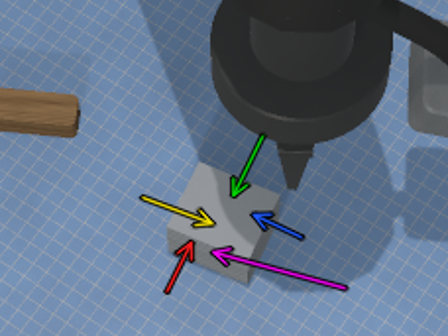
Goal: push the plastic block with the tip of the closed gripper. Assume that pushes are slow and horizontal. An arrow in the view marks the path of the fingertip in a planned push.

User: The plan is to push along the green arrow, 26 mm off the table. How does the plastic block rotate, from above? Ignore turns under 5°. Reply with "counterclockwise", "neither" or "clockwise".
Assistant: neither
